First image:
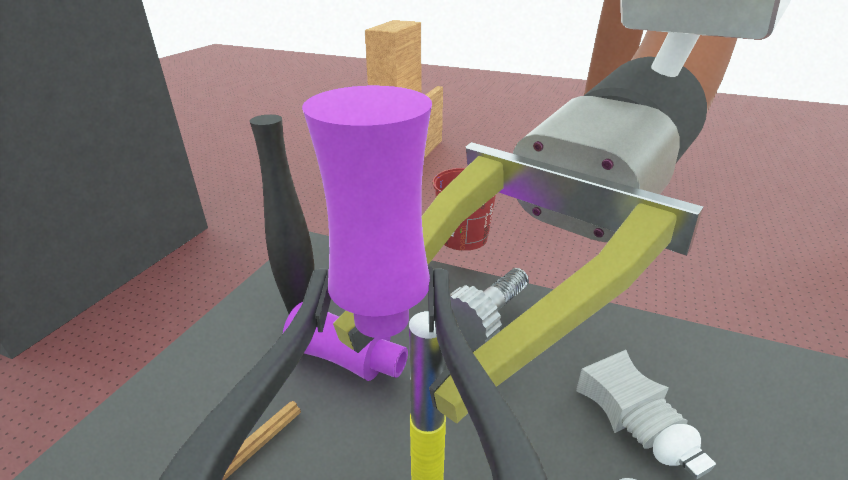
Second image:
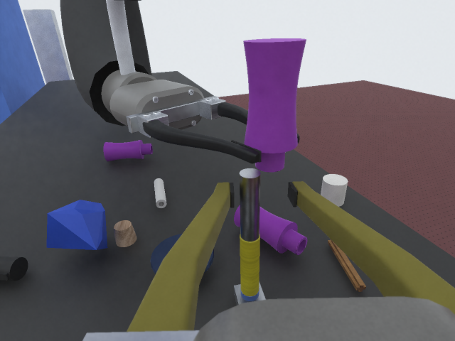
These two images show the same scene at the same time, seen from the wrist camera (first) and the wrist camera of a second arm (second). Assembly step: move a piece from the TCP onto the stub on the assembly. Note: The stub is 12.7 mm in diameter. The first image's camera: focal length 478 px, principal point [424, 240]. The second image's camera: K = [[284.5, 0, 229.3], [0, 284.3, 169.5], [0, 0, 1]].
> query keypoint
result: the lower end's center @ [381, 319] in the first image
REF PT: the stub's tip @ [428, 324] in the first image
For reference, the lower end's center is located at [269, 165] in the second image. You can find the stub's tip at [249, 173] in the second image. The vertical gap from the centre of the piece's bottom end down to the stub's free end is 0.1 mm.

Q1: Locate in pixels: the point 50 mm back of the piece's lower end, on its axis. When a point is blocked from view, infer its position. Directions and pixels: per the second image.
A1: [272, 83]

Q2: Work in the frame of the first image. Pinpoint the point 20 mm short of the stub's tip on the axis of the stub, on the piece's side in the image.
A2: [428, 275]

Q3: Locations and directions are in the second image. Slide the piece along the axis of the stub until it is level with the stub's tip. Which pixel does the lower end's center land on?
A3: [269, 166]

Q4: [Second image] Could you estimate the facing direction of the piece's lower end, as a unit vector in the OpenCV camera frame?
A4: [0.03, 0.89, 0.46]

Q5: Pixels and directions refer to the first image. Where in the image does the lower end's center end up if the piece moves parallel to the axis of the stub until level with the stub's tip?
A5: [381, 319]

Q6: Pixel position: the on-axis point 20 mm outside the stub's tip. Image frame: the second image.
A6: [250, 141]

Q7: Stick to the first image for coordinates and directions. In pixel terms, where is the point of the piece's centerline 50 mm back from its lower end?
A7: [372, 181]

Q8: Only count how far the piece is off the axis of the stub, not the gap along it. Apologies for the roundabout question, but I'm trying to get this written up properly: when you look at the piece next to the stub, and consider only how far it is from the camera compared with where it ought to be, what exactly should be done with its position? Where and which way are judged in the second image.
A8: Move it closer to the camera

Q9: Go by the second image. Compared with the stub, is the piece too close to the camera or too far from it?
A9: Too far

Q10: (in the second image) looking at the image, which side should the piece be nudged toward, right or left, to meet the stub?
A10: left
